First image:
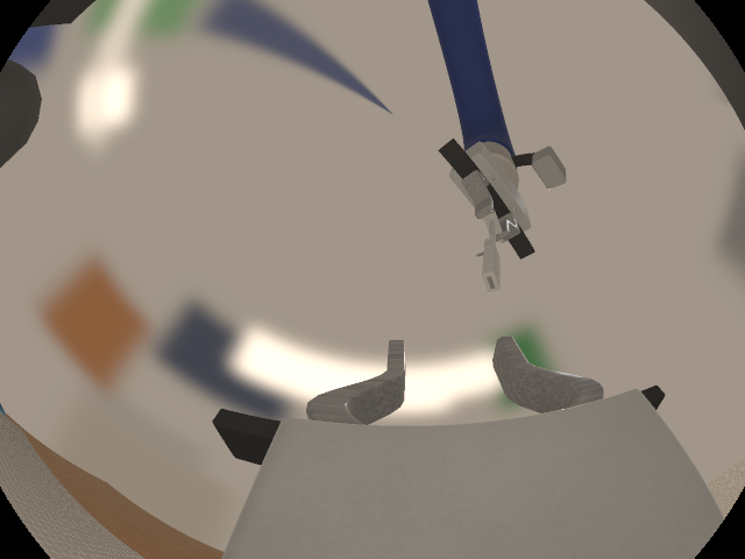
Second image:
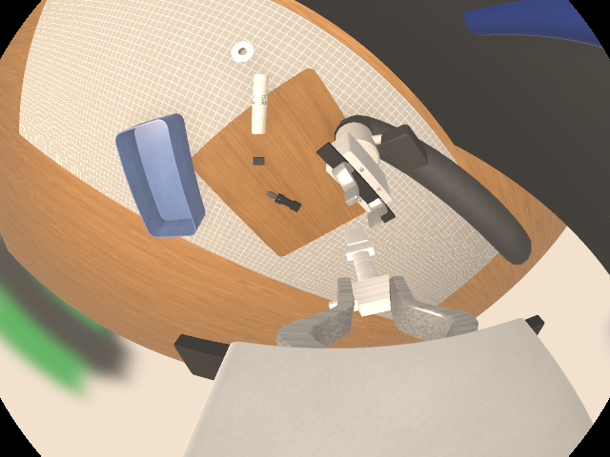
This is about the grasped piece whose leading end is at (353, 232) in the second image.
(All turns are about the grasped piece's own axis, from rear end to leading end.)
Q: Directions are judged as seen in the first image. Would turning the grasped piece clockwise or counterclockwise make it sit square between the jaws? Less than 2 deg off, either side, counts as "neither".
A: Counterclockwise
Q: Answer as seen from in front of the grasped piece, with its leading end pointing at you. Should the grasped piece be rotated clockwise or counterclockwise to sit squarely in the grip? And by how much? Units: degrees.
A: Counterclockwise, 14 deg
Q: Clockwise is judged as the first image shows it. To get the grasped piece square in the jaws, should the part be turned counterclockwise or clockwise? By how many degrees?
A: Counterclockwise, 14 deg
